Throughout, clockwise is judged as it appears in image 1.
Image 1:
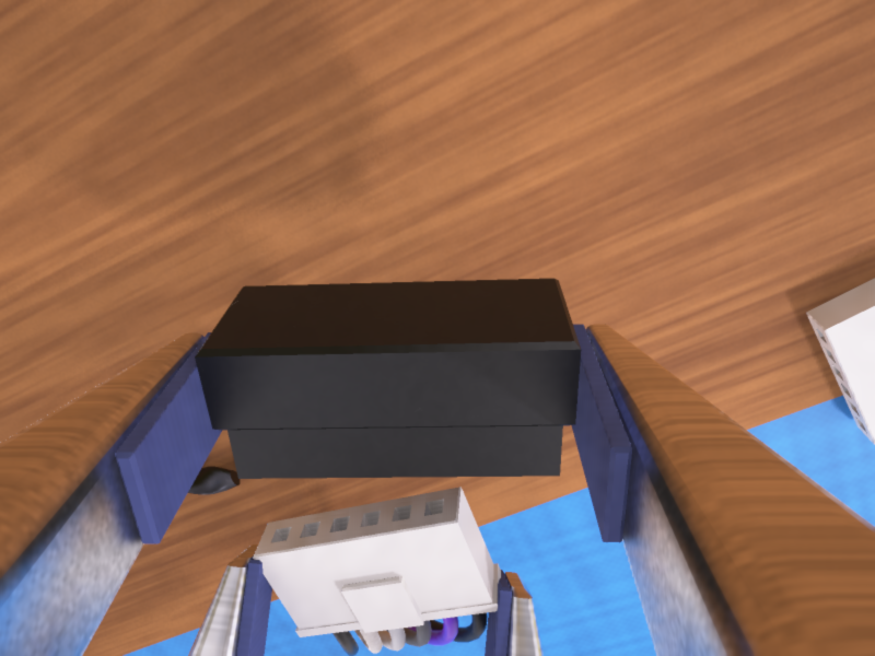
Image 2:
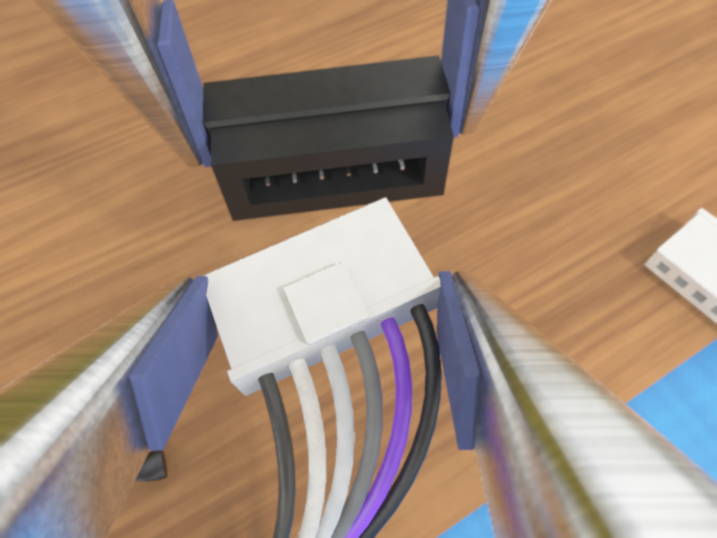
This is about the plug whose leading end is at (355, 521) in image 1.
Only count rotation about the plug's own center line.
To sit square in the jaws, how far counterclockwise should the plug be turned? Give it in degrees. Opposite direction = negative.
3
